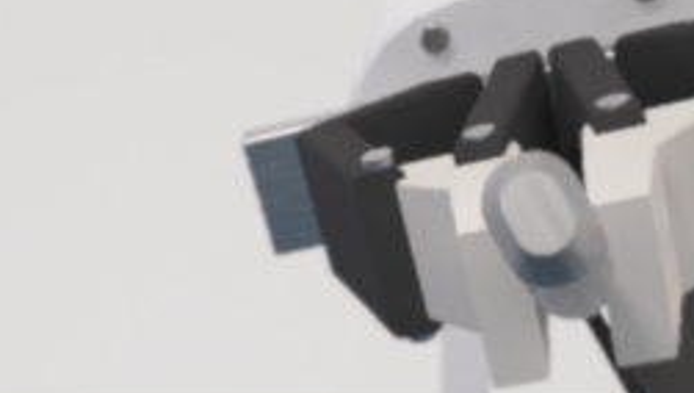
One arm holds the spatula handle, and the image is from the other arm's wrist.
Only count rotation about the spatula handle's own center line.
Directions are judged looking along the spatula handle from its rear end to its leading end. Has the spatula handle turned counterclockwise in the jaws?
no
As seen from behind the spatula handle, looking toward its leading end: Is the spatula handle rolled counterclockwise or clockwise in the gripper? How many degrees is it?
clockwise, 19°
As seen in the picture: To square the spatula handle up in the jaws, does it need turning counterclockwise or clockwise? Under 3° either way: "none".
clockwise
